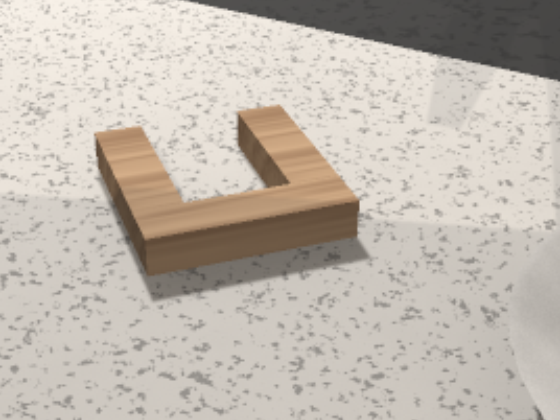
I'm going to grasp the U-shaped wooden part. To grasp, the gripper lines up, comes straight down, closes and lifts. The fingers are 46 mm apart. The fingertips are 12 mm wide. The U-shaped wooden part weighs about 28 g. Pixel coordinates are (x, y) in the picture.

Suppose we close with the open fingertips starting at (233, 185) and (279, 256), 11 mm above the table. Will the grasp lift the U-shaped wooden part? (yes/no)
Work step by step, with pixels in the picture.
Way in: clear.
The fingers overlap it by 3 mm from their tips.
Width at the pads: 17 mm
Once gripped, the pads press on it head-on.
Weight: about 28 g
Center of mass: (225, 190), 24 mm horizontally from the middle of where it's gripped
The pads can hold that.
Answer: yes
